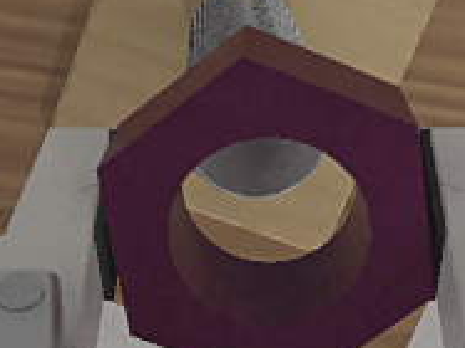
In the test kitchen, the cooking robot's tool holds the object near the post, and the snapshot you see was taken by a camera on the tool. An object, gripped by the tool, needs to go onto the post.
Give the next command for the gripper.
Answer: Tilt the object's tail end 3° to the right, pivoting on its leading end. Shift the object 0.5 mm to the left and 2.0 mm toward the viewer. Then guide it straight on.

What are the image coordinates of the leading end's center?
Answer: (269, 181)

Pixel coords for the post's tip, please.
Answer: (256, 130)

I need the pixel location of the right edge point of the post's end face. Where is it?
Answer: (326, 119)

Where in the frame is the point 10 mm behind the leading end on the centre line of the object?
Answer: (269, 210)

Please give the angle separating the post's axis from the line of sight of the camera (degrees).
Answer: 16

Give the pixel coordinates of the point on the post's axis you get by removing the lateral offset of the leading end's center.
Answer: (262, 165)

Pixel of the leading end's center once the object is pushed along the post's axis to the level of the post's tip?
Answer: (263, 144)
